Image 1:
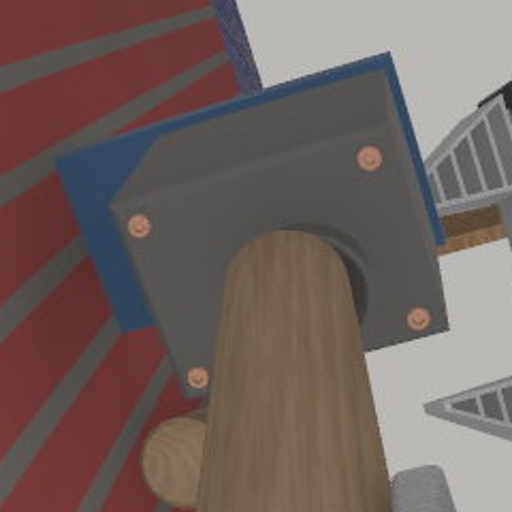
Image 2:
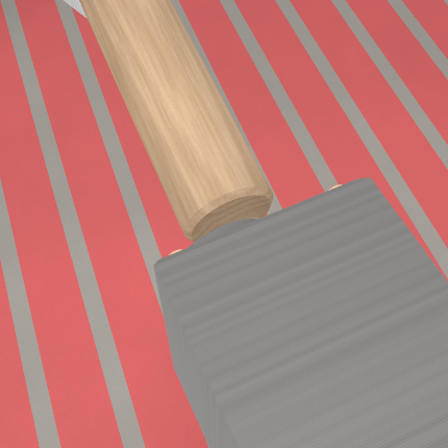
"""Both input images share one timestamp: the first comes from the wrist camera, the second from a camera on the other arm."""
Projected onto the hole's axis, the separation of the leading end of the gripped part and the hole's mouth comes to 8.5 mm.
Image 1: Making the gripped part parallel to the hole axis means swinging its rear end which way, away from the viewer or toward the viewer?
Away
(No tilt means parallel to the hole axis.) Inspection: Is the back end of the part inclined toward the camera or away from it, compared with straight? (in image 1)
The back end is inclined 4° toward the camera.
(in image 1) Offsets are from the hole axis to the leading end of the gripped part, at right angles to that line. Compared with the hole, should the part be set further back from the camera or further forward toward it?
Further back
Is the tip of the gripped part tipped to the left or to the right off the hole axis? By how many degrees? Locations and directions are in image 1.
4° left
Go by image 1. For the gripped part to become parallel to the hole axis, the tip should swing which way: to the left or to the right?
Right
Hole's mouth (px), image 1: (307, 298)
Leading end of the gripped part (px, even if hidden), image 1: (286, 288)
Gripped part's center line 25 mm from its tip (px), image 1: (288, 335)
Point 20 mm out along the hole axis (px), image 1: (301, 339)
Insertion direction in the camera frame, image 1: [0.04, -0.40, 0.92]
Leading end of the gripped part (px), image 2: (231, 220)
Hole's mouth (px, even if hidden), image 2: (223, 254)
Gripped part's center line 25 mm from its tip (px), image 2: (192, 141)
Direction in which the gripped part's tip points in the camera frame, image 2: [0.39, 0.84, -0.37]
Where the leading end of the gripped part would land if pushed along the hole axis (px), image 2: (247, 247)
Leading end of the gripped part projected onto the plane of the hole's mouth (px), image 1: (289, 272)
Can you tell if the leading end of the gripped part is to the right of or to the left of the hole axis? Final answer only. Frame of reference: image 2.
Right
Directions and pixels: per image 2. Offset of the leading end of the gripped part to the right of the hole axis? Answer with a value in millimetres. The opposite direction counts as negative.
5.6
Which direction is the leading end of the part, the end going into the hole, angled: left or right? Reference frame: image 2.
left
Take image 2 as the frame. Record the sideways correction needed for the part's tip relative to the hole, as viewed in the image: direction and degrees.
Right, 3°
